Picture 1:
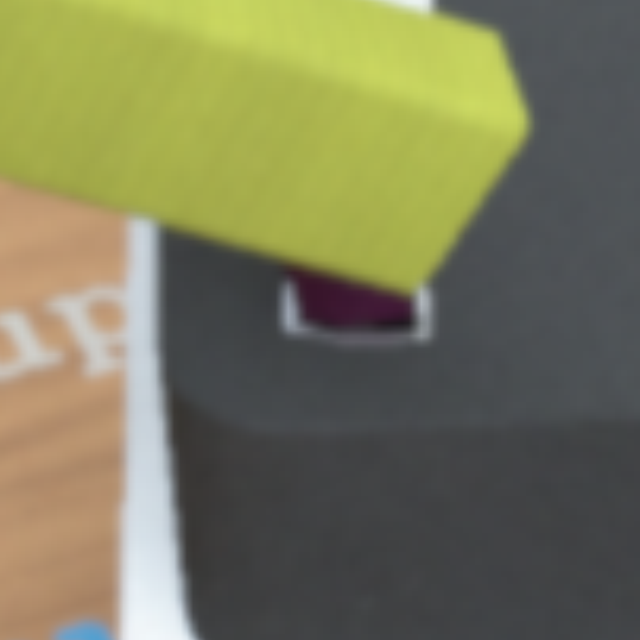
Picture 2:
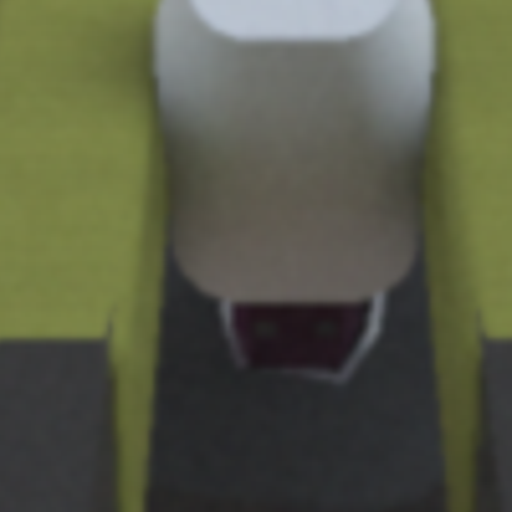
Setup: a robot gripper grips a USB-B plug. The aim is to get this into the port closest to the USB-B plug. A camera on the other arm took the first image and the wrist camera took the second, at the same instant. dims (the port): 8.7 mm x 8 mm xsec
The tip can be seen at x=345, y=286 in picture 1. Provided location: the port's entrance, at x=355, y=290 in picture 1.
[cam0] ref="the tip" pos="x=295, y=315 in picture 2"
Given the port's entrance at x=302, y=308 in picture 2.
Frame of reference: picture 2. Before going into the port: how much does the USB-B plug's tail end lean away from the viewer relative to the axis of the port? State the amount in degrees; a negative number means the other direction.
0

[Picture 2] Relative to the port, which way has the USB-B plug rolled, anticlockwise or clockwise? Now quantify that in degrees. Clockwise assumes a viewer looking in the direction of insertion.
10° anticlockwise

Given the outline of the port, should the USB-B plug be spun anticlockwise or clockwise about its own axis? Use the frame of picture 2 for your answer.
clockwise
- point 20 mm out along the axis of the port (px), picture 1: x=344, y=51
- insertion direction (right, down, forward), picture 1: [-0.01, 0.69, 0.73]
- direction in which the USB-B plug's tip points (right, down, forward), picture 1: [-0.01, 0.69, 0.73]
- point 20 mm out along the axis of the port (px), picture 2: x=302, y=147
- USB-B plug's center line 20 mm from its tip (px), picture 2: x=294, y=154
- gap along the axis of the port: 0.2 mm
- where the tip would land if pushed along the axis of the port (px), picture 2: x=295, y=316
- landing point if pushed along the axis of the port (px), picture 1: x=345, y=287
